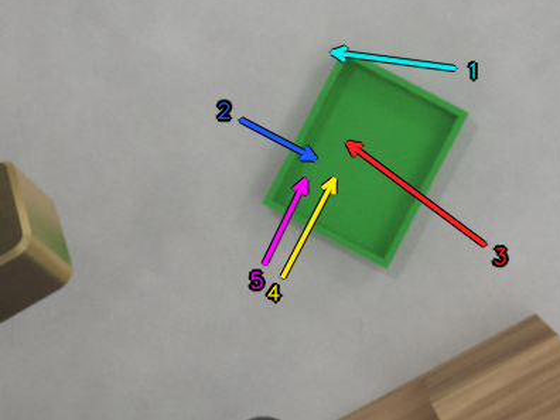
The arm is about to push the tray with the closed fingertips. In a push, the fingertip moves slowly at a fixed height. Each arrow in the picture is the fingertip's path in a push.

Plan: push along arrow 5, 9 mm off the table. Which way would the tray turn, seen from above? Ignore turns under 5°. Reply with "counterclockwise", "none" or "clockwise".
clockwise
